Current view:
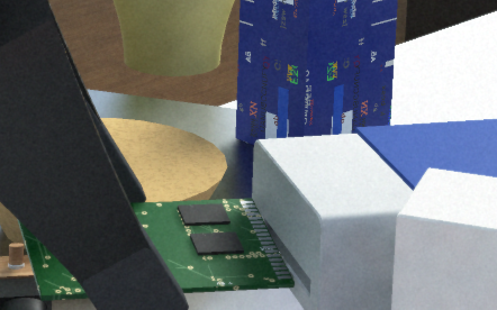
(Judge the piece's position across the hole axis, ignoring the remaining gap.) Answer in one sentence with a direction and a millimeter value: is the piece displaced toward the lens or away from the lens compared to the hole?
It is displaced 9.3 mm away from the lens.
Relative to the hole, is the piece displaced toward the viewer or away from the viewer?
Away from the viewer
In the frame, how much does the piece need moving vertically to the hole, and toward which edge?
3.8 mm, toward the bottom edge
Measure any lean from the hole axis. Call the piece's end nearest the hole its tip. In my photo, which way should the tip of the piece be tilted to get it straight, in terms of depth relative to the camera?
Toward the camera
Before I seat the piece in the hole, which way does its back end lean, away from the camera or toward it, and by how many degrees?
Toward the camera, by 2 degrees.
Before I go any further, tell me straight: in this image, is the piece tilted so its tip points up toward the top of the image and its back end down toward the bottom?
No
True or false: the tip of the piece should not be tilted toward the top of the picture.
False
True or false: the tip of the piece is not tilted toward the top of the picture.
True
